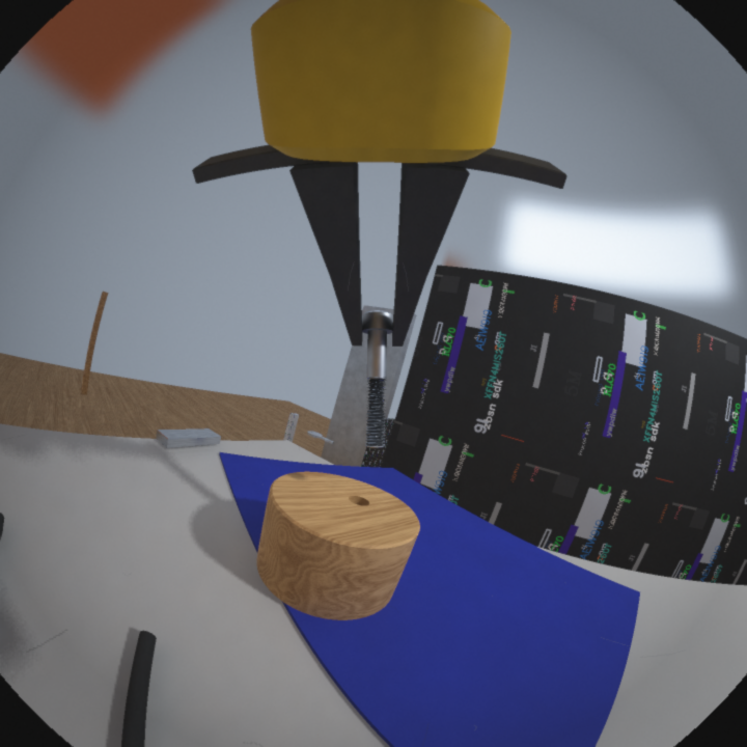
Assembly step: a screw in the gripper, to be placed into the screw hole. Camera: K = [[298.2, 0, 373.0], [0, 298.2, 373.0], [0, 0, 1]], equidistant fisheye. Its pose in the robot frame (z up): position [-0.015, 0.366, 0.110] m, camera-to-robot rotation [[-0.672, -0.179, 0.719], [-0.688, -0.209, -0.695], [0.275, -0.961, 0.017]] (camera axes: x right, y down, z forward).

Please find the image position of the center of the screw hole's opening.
(359, 500)

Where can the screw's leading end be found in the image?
(375, 446)

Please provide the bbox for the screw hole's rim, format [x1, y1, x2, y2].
[348, 495, 369, 505]

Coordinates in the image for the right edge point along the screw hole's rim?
(369, 503)

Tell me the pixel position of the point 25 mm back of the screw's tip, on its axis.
(376, 395)

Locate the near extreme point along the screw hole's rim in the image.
(357, 504)

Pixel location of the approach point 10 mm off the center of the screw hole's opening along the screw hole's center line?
(364, 484)

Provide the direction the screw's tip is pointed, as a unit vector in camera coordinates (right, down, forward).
[-0.02, 1.00, -0.07]

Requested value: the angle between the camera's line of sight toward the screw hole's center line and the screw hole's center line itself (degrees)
67

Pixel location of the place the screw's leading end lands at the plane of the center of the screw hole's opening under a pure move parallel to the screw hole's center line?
(357, 504)

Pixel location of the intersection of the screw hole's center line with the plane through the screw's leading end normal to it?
(376, 444)

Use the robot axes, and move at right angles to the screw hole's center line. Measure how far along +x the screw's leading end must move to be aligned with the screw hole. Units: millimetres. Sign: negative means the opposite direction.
3.1

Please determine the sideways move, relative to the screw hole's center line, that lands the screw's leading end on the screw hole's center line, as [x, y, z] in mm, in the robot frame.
[3.1, -3.7, 0.0]

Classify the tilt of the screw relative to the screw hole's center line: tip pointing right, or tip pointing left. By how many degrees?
15° right

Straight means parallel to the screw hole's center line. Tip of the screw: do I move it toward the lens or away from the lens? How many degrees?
Away from the lens, 2°

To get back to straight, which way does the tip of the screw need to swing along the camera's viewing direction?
Away from the camera

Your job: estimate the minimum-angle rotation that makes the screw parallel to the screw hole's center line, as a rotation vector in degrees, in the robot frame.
[9, -13, 0]

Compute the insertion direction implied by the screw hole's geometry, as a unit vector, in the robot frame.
[0.00, 0.00, -1.00]

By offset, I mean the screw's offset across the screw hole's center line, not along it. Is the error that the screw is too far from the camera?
No
